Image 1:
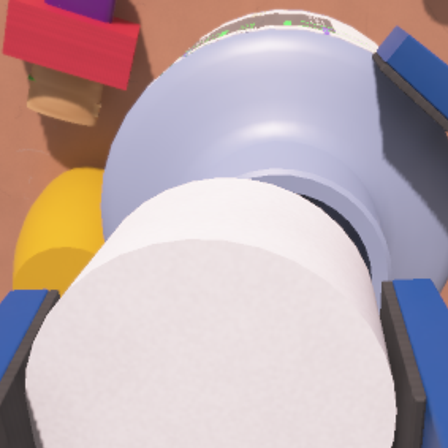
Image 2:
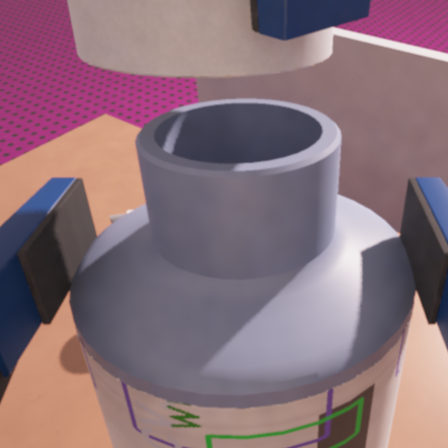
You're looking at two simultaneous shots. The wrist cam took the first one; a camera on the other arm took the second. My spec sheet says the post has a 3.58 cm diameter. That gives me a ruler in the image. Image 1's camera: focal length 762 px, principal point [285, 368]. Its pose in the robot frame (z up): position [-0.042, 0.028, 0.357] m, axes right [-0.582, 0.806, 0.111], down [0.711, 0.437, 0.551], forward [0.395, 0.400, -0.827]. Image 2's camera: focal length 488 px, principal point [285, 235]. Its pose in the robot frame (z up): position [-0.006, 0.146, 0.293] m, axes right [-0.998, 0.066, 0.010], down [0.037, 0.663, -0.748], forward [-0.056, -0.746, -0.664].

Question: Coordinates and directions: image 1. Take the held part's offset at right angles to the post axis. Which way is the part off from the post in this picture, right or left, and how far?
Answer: Left, 6 mm
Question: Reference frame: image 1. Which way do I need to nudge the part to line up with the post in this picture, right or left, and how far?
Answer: Right, 6 mm
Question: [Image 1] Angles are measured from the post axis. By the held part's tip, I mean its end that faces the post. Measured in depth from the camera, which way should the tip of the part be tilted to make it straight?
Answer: Toward the camera
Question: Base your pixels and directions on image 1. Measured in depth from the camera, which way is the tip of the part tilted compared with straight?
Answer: Away from the camera
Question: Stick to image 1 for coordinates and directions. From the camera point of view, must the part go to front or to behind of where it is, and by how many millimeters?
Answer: To front, 2 mm
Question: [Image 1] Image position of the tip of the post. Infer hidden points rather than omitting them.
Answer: [279, 283]
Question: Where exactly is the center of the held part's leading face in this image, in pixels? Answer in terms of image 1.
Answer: [232, 321]
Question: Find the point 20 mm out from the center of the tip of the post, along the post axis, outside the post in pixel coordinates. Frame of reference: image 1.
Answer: [276, 339]
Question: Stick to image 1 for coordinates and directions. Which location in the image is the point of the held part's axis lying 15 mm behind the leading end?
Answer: [222, 367]
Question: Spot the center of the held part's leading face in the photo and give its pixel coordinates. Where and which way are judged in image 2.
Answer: [208, 49]
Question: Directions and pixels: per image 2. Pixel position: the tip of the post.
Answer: [239, 128]
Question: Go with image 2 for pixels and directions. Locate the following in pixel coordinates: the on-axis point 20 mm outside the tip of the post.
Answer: [232, 3]
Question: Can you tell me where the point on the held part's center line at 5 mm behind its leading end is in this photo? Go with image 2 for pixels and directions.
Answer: [206, 17]
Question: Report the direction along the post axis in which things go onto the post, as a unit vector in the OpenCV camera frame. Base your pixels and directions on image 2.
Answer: [0.00, 0.84, 0.54]
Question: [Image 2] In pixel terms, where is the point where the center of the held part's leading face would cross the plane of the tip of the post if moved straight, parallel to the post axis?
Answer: [214, 120]
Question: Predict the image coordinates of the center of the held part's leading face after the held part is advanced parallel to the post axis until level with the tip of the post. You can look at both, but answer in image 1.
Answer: [238, 288]
